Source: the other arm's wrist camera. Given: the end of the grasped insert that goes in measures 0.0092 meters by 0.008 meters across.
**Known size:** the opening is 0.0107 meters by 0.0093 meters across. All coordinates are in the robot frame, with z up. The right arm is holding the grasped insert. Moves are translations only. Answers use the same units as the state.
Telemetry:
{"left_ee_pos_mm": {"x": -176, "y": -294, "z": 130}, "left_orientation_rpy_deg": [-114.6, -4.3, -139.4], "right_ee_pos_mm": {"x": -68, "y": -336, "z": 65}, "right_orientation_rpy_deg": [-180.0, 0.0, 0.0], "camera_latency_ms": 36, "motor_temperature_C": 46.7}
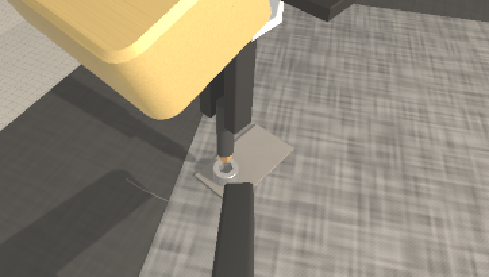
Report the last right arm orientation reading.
[-180.0, 0.0, 0.0]
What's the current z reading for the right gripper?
65
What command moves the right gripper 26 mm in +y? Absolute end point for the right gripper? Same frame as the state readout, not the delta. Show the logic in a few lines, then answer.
Now at {"x": -68, "y": -336, "z": 65}
Move by {"x": 0, "y": 26, "z": 0}
x: -68 + 0 = -68
y: -336 + 26 = -310
z: 65 + 0 = 65
=> {"x": -68, "y": -310, "z": 65}
